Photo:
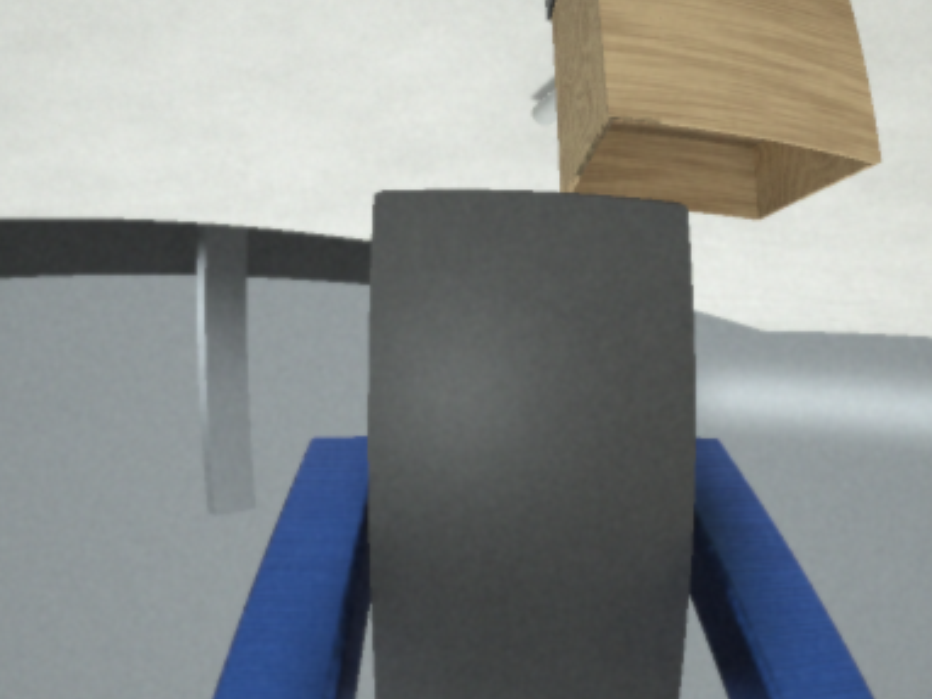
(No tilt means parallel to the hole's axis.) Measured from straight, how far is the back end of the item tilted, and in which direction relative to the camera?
6.0°, toward the camera

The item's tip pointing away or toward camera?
away

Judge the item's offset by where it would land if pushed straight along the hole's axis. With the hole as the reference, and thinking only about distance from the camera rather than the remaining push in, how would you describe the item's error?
Closer to the camera than the target

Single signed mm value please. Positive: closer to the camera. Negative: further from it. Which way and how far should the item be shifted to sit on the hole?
-19.5

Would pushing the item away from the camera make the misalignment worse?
No

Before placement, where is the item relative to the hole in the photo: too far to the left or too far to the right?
It's too far to the left.
